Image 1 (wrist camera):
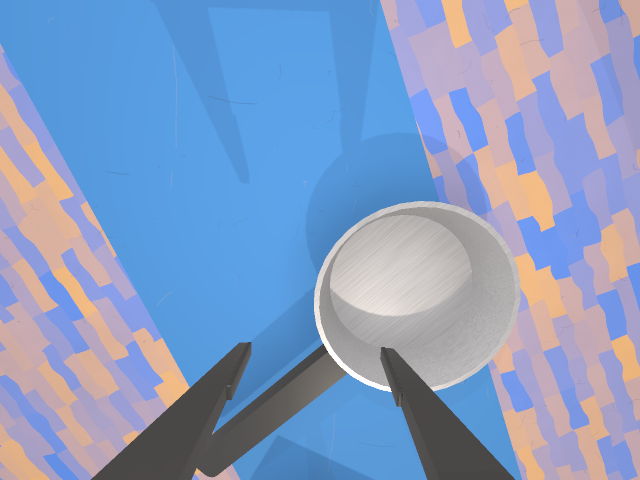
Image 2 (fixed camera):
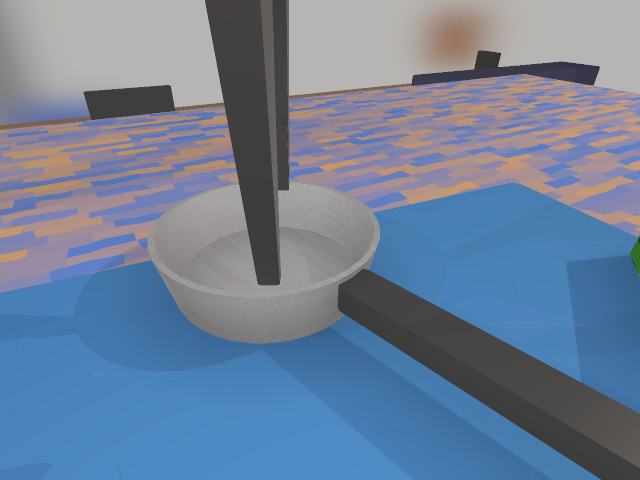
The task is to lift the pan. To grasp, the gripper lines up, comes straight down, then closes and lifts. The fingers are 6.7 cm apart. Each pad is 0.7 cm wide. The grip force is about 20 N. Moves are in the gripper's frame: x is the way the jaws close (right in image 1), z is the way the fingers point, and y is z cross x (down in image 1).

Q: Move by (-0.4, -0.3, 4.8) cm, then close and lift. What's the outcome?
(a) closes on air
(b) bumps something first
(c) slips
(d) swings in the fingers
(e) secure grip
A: d
